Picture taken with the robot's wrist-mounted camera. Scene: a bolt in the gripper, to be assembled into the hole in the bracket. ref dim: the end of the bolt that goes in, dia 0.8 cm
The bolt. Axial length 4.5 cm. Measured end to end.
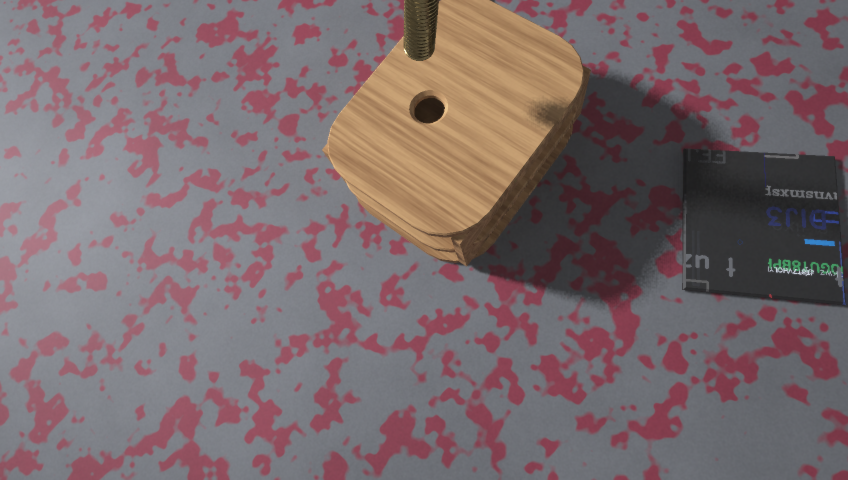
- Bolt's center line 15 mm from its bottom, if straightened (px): (408, 7)
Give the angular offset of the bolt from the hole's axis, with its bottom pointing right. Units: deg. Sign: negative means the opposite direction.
-10.4
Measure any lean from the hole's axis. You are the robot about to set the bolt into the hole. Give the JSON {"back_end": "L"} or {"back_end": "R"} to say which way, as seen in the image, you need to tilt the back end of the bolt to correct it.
{"back_end": "L"}
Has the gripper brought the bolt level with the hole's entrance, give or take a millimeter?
No
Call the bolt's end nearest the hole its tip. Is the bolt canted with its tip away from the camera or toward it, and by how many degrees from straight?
Tip away from the camera, 2.8°
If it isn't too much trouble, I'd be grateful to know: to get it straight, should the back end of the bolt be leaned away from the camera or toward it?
Away
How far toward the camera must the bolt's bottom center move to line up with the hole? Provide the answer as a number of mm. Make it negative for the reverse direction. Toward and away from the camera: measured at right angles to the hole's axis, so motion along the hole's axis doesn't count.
+4.8
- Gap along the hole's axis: 20.1 mm
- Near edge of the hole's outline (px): (432, 120)
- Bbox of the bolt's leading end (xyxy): [404, 35, 434, 61]
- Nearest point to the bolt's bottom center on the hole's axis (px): (417, 65)
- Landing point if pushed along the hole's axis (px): (430, 91)
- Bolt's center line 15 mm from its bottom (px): (421, 7)
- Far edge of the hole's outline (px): (425, 94)
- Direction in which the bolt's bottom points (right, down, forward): [-0.04, 0.29, 0.96]
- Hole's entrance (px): (428, 107)
